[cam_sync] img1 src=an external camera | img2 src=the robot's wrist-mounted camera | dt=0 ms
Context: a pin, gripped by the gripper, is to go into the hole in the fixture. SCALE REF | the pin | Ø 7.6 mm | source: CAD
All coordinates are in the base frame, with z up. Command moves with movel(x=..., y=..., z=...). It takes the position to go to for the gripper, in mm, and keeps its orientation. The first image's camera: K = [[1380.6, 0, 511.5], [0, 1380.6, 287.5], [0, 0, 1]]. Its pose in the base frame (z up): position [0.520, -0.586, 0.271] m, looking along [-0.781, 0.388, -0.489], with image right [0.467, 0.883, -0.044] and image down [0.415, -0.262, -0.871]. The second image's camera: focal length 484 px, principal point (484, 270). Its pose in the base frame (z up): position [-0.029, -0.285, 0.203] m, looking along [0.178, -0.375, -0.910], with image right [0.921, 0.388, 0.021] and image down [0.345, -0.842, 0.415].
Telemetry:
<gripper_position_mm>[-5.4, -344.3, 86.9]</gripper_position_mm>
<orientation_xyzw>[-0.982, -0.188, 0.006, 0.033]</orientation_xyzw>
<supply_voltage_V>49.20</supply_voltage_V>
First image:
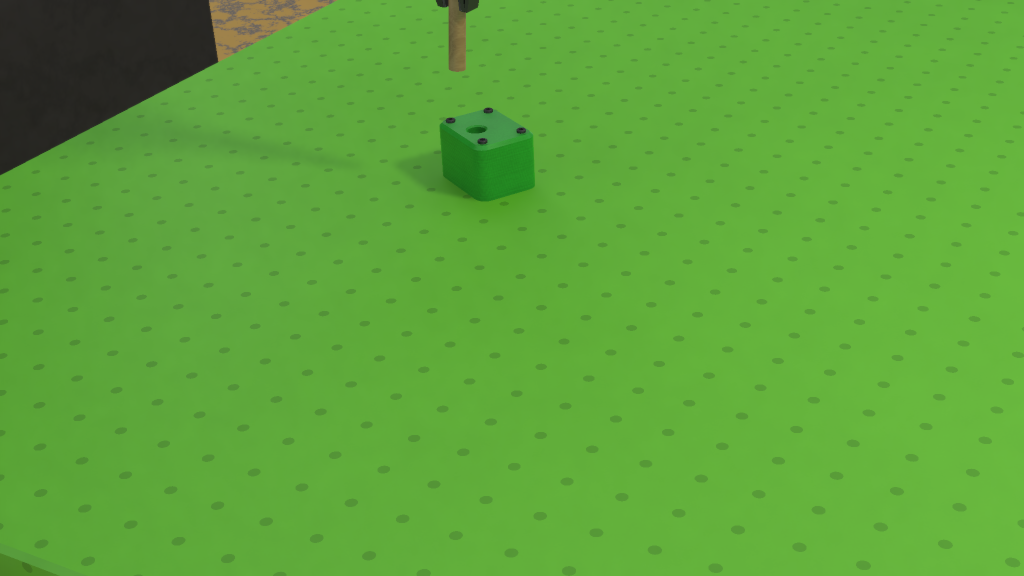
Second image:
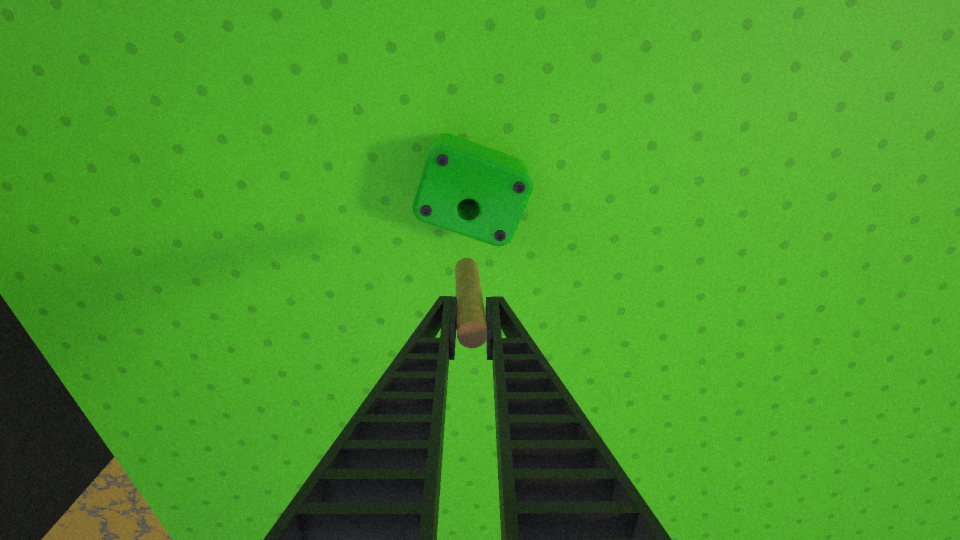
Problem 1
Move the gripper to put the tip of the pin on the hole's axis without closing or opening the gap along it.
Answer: movel(x=-8.8, y=-335.1, z=86.9)
